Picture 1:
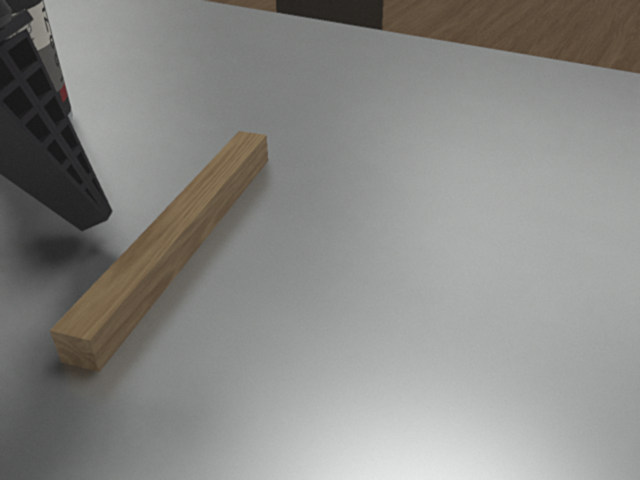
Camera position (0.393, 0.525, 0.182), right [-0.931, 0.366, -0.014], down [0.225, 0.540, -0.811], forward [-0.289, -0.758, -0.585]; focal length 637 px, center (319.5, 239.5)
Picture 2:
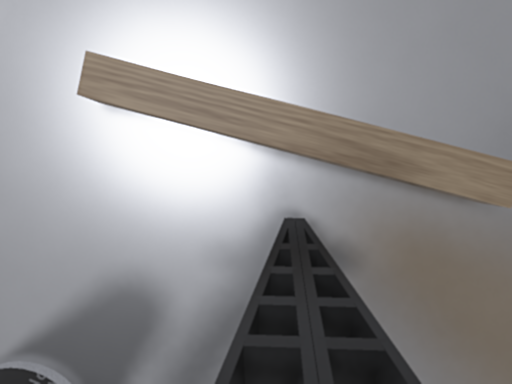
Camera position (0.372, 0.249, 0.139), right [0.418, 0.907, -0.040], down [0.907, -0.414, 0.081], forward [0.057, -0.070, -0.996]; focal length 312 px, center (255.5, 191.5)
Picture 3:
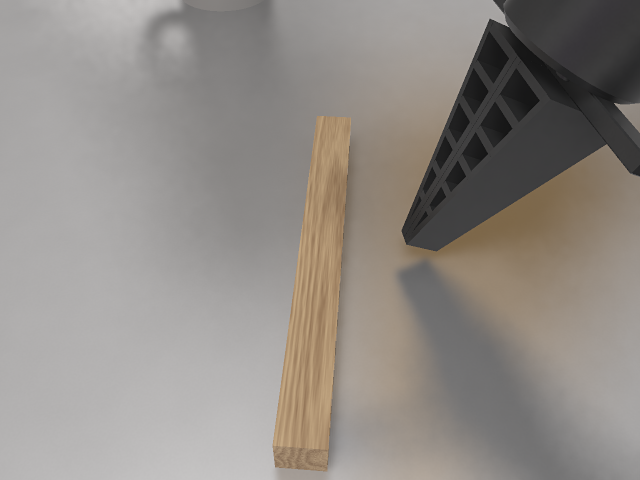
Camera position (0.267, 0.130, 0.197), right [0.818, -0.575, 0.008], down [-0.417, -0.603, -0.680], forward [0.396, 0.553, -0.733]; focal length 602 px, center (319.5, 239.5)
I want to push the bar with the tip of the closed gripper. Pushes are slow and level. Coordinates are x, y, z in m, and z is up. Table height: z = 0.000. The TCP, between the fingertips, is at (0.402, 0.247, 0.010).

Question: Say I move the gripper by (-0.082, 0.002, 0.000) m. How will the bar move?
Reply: It slides, and turns clockwise by about 20° (seen from above).

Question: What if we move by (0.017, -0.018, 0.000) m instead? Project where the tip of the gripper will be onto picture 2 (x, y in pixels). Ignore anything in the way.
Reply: (271, 285)
